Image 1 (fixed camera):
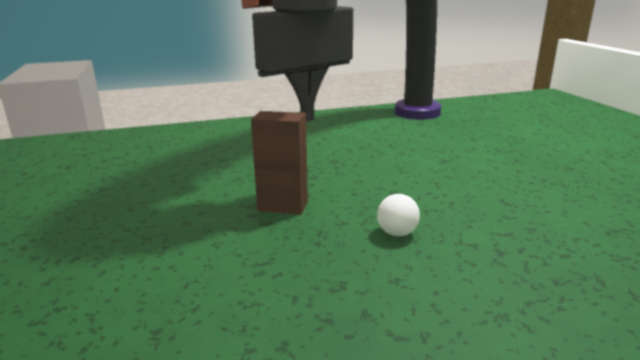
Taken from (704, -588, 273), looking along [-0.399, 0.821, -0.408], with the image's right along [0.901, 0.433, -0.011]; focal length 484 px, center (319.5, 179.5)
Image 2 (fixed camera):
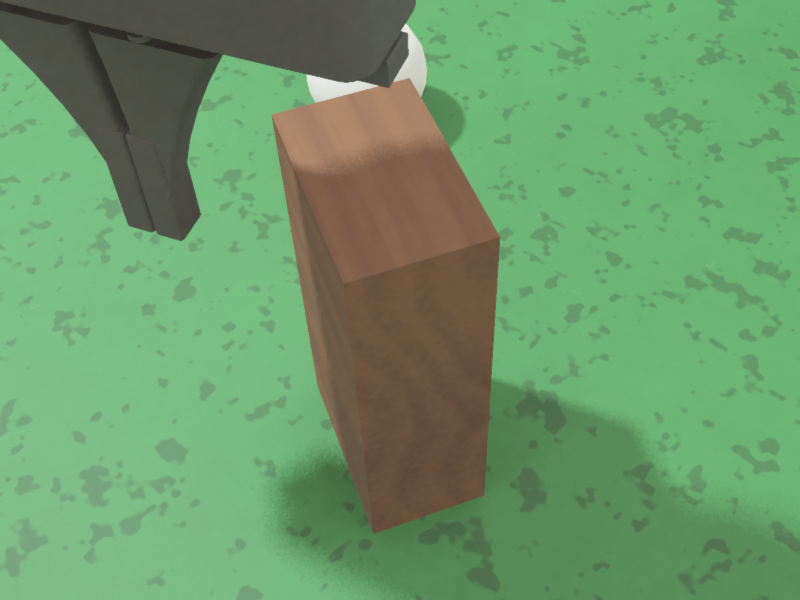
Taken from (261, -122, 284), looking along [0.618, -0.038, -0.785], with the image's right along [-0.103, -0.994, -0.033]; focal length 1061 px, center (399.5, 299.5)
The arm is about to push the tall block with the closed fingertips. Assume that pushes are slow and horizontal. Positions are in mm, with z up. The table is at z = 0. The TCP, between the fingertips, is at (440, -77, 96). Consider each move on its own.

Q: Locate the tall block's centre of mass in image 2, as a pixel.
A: (389, 326)

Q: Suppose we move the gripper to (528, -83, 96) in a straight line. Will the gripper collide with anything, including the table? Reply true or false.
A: false

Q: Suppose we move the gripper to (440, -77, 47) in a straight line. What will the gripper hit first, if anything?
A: The tall block
